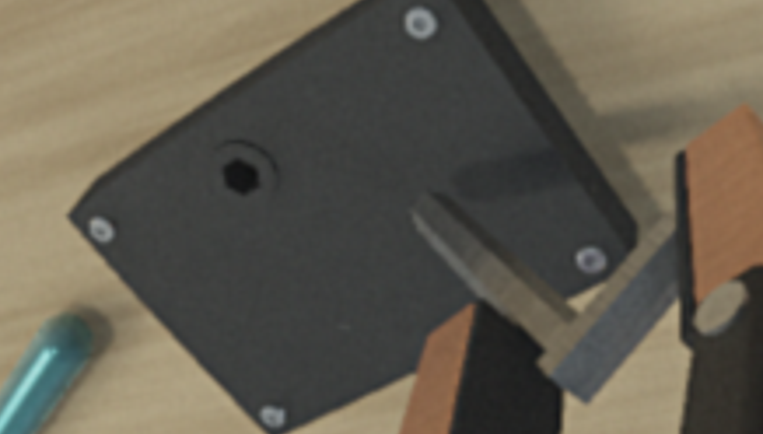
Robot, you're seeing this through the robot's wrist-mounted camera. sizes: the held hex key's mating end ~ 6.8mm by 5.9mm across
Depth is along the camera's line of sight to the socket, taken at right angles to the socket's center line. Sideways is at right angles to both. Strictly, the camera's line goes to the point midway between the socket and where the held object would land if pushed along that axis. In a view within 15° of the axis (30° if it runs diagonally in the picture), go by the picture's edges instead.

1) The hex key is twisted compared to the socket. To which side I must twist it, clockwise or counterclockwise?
Clockwise

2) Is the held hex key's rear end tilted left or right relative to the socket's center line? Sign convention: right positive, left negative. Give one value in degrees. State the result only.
15

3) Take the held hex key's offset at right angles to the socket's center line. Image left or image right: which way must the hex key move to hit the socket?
Image left

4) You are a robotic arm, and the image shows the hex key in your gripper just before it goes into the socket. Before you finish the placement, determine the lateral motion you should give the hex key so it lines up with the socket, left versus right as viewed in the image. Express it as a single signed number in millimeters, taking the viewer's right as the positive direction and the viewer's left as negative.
-29.3 mm

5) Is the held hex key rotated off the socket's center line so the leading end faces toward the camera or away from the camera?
away

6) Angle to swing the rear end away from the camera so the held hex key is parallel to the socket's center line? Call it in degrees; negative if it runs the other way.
26
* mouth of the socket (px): [241, 177]
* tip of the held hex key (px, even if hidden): [431, 210]
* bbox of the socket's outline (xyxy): [221, 158, 260, 195]
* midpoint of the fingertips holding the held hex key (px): [616, 269]
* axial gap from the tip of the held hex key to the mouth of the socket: 7.5 mm
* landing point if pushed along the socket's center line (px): [439, 185]
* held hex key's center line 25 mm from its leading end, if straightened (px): [400, 310]
